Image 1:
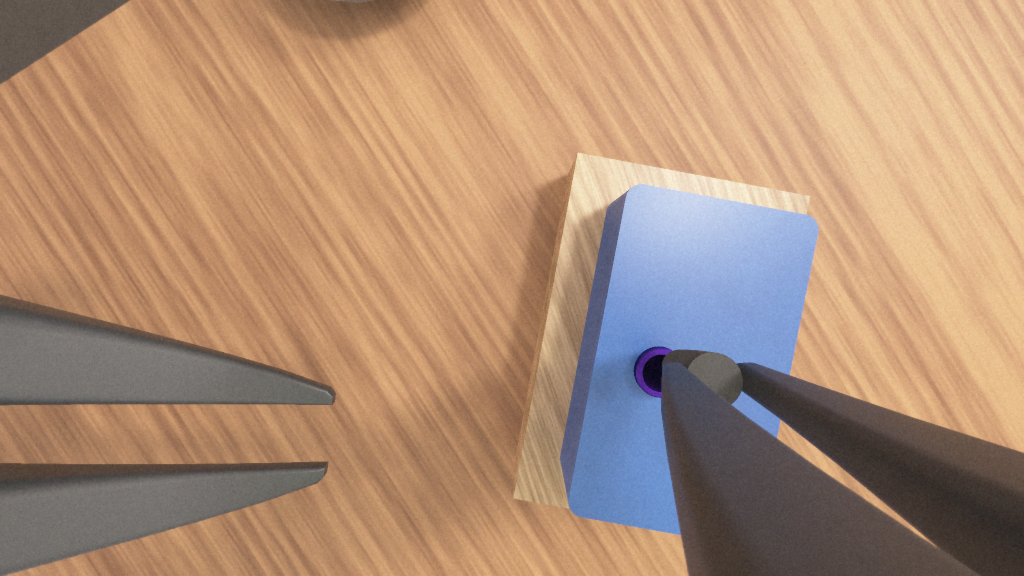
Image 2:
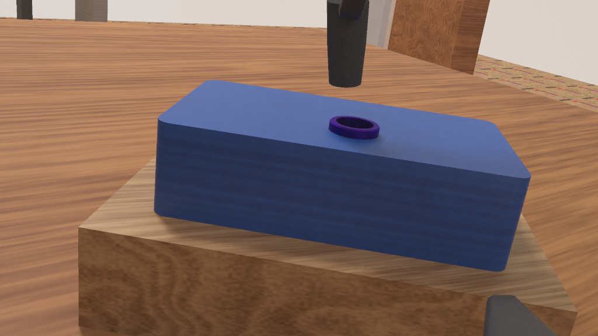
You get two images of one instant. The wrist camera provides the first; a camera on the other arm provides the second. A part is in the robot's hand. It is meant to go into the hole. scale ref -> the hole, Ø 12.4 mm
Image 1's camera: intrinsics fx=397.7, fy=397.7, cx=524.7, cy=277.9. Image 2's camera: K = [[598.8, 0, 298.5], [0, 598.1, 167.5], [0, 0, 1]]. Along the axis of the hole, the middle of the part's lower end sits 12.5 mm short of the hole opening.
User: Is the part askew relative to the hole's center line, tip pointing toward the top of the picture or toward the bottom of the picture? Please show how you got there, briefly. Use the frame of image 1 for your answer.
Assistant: Tip at (679, 367)
20 mm back along its center line: (705, 377)
If it were straight, that would be at (711, 387)
The difference has a component of 10.2 px toward the top of the picture
At about 4.07 px/mm, that's 10.2 / 4.07 = 2.5 mm
Its tail end leans asin(2.5 / 20) = 7° that way, so its tip points toward the bottom of the picture
Answer: down
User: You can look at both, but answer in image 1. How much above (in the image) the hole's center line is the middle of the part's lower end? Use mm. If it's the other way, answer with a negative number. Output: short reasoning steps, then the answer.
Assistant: Tip at (679, 367), hole at (661, 373)
Gap along the axis ≈ 12.5 mm
Pushed straight in, it lands at (664, 357)
Its miss has a component of 15.4 px toward the top of the picture
Scale that way ≈ 3.05 px/mm
Offset = 15.4 / 3.05 = 5.0 mm
Answer: 5.0
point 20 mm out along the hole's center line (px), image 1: (686, 392)
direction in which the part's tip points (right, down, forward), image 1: [0.07, 0.10, 0.99]
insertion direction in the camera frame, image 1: [0.00, -0.02, 1.00]
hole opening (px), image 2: (354, 122)
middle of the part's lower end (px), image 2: (345, 82)
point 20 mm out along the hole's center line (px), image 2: (364, 61)
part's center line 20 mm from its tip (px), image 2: (347, 19)
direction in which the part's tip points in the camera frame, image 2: [0.00, 0.90, 0.43]
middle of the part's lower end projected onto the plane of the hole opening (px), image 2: (339, 120)
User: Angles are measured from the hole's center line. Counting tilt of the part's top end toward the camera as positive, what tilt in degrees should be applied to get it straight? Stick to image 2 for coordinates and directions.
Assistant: -6°
